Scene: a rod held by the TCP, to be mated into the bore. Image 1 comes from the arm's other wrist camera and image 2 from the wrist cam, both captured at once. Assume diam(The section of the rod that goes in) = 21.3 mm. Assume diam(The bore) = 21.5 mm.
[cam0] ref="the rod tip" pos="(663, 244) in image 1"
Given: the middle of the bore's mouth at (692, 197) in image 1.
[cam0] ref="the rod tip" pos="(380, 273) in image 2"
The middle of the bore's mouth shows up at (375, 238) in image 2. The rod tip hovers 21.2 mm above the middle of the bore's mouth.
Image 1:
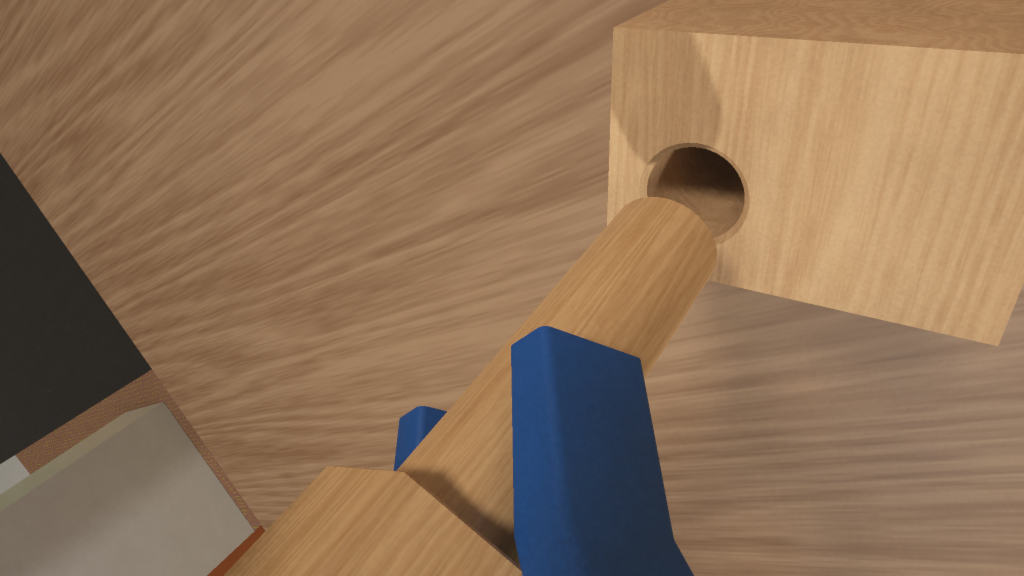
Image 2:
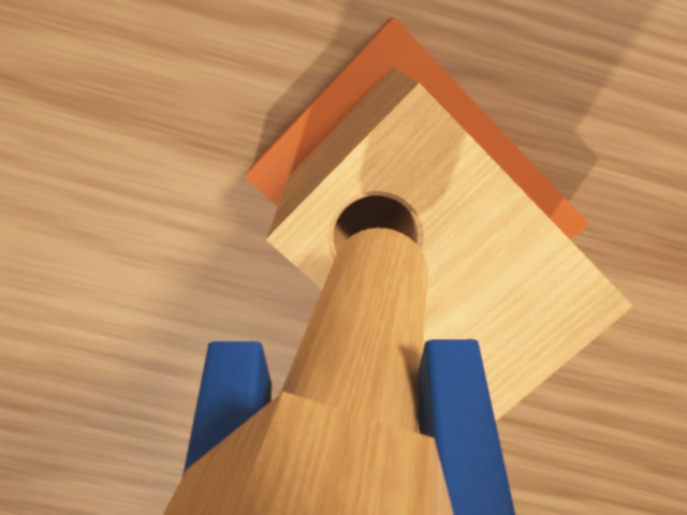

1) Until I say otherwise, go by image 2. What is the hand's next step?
Tilt the rod's back end 9° to the right and 3° toward the viewer, pivoting on its tip. Move the rod 1.7 mm toward the viewer. Then guide it straight in.
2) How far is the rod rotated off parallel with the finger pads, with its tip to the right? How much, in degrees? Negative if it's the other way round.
8
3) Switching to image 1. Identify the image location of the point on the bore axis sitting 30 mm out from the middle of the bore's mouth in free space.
(641, 257)
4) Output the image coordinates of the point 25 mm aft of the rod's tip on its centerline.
(604, 323)
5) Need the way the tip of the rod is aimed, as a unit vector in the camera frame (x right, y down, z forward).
[0.54, -0.58, 0.61]
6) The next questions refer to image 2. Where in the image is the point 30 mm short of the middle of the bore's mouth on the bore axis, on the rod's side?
(382, 279)
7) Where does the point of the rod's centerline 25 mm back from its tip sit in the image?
(367, 326)
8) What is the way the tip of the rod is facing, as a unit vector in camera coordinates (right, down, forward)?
[0.14, -0.39, 0.91]
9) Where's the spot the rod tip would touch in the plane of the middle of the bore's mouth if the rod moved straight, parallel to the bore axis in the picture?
(375, 244)
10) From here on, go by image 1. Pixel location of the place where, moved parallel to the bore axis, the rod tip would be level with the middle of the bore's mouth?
(697, 203)
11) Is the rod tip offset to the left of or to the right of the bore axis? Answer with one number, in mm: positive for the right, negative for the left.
1.2
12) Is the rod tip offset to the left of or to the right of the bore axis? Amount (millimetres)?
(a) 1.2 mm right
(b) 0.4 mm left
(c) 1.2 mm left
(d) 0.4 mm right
a
